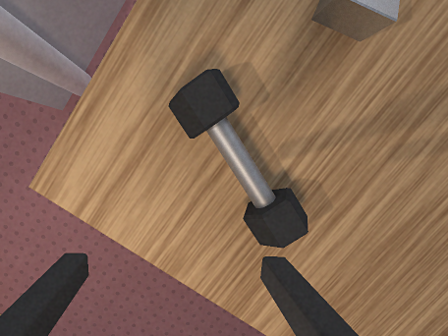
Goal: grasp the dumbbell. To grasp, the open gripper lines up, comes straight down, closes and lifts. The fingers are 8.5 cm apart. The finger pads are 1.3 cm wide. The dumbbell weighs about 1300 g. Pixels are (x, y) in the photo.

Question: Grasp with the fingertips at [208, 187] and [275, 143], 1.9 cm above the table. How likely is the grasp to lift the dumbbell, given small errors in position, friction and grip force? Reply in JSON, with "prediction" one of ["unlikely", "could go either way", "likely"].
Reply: {"prediction": "likely"}
